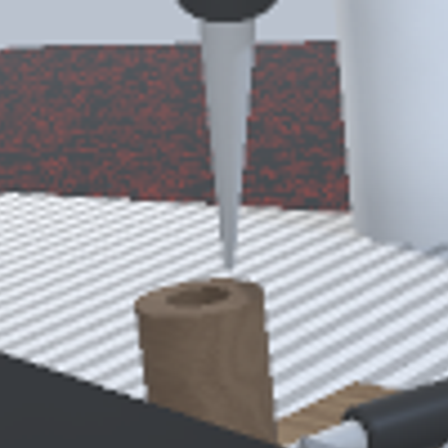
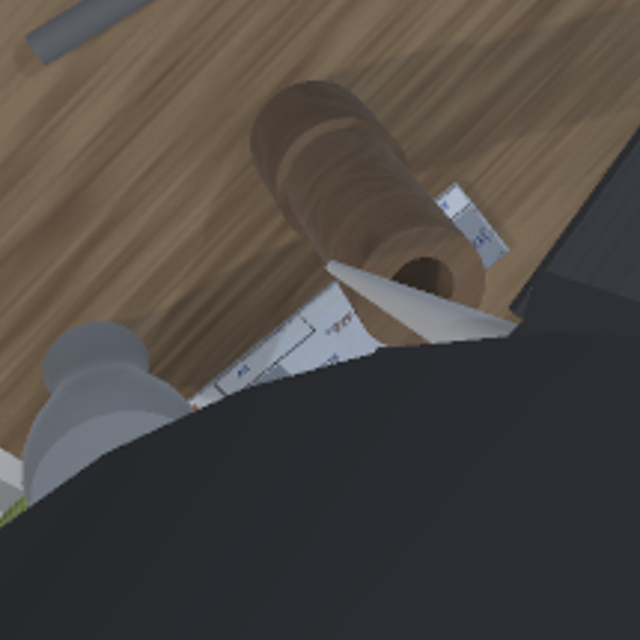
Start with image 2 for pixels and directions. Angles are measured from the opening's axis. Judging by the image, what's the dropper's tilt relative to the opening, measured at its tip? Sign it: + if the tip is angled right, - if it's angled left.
-18.1°

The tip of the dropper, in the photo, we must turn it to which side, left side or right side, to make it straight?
right

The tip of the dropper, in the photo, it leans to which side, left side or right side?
left

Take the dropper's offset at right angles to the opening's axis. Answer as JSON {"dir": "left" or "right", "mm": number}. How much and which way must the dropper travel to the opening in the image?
{"dir": "right", "mm": 14.3}

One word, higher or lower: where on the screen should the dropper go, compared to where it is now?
lower

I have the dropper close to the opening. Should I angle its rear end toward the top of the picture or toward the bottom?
Bottom

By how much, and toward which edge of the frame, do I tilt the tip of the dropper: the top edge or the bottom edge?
3.3° toward the top edge
